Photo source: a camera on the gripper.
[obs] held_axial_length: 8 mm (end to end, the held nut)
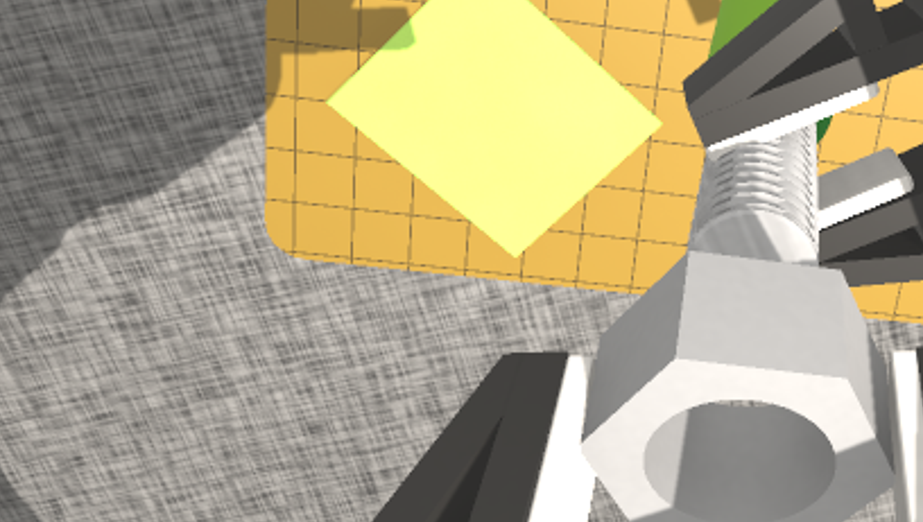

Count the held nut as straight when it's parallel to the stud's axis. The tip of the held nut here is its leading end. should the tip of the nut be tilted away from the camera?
yes
